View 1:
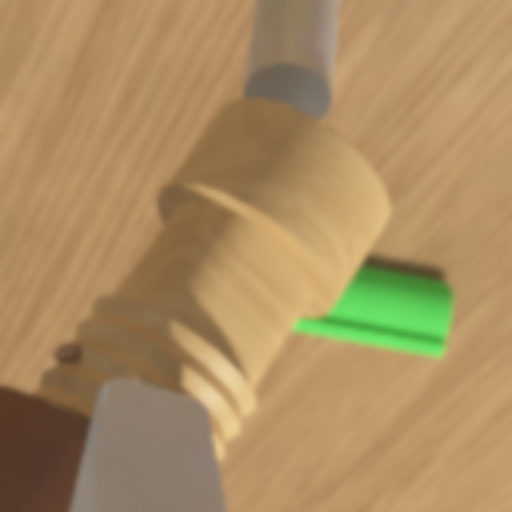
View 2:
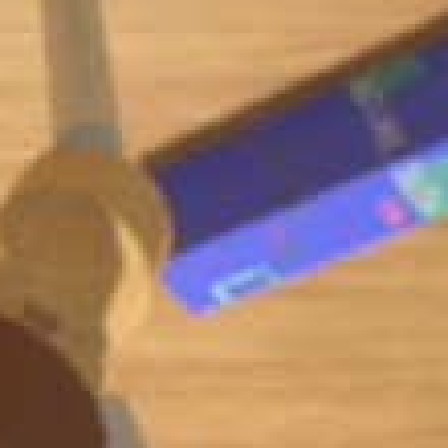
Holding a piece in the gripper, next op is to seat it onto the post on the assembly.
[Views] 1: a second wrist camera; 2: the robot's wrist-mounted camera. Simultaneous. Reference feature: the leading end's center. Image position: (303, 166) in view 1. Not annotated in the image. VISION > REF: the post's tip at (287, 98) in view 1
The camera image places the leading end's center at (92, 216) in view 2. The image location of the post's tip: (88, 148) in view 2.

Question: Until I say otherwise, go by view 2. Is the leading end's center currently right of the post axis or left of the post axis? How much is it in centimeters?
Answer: left, 0.06 cm
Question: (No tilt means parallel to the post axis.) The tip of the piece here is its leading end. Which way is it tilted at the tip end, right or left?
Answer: right
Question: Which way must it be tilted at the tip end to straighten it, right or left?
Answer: left
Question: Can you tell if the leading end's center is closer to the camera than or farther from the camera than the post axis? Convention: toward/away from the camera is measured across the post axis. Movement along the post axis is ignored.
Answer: farther
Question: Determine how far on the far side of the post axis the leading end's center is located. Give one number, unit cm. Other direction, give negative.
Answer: 0.28
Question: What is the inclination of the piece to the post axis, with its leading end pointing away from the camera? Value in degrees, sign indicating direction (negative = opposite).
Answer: 22
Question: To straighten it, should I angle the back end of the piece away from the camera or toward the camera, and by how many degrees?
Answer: Away from the camera, 22 degrees
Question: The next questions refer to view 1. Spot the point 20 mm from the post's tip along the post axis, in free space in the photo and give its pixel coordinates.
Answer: (273, 226)
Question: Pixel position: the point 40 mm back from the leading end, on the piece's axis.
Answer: (96, 469)
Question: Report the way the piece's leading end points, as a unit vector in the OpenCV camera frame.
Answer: [0.51, -0.77, 0.39]
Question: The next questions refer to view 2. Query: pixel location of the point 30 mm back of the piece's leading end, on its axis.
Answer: (15, 359)
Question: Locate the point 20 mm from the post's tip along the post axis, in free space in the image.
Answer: (103, 271)
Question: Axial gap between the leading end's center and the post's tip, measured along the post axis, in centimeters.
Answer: 0.94 cm
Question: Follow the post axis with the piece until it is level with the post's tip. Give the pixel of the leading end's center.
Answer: (85, 161)
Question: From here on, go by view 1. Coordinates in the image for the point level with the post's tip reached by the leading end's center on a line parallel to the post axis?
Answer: (308, 109)
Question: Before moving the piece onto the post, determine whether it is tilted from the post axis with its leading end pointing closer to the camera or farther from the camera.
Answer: closer
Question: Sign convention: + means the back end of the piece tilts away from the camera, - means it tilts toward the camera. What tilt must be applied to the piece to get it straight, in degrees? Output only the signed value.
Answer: -15
